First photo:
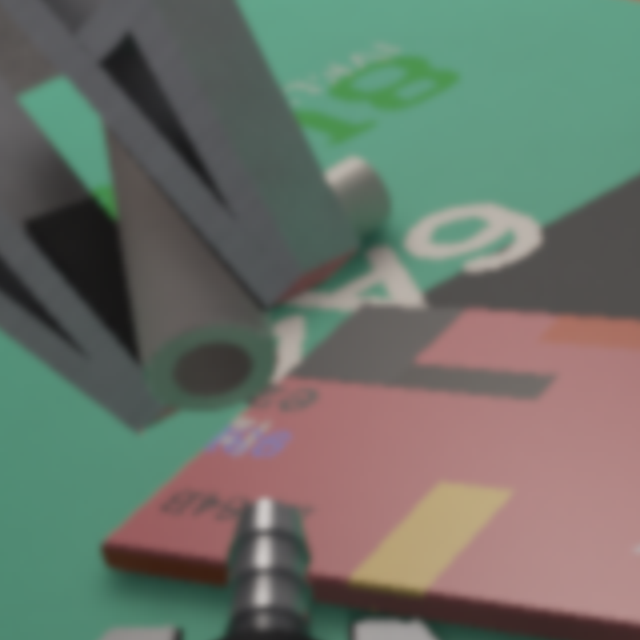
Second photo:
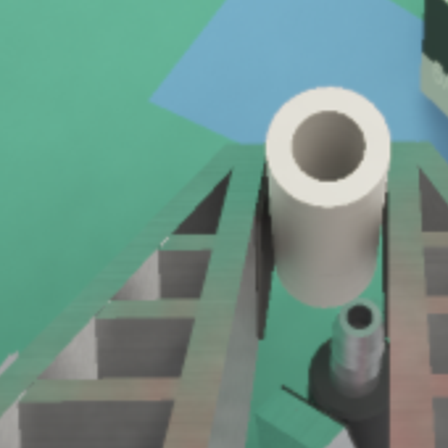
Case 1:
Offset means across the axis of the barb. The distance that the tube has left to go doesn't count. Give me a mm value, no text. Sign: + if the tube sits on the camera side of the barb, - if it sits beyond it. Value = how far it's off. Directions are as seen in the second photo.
3.0

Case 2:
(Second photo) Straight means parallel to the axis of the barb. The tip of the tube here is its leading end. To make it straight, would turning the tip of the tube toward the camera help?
Yes

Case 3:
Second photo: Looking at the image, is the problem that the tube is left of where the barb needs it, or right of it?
It's left of it.

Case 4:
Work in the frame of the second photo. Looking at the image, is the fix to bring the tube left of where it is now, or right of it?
The fix is to bring it right.

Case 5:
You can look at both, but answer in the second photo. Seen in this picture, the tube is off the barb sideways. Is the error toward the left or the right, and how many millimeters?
Toward the left, 4.6 mm
